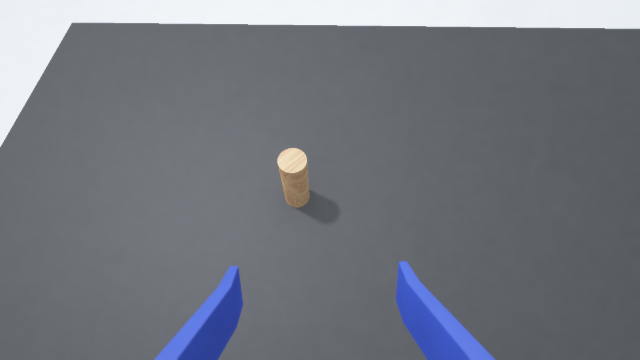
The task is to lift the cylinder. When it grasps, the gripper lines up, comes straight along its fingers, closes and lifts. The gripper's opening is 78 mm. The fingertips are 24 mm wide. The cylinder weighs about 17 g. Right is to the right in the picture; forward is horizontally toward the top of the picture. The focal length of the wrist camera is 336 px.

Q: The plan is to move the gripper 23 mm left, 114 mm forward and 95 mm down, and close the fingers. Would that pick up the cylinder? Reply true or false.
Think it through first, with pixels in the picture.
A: Open fingertips: (251, 177) and (337, 175)
Their height above the table: 26 mm
Way in: clear.
The fingers overlap it by 35 mm from their tips.
Width at the pads: 22 mm
Once gripped, the pads press on it head-on.
Weight: about 17 g
Center of mass: (295, 180)
The pads can hold that.
Answer: true

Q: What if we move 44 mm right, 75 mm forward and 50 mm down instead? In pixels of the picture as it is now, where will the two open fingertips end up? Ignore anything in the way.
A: (326, 195) and (432, 192)

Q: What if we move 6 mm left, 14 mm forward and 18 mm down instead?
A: (240, 267) and (378, 264)

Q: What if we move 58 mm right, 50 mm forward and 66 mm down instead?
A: (345, 234) and (450, 232)

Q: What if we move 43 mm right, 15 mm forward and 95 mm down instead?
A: (325, 290) and (426, 287)
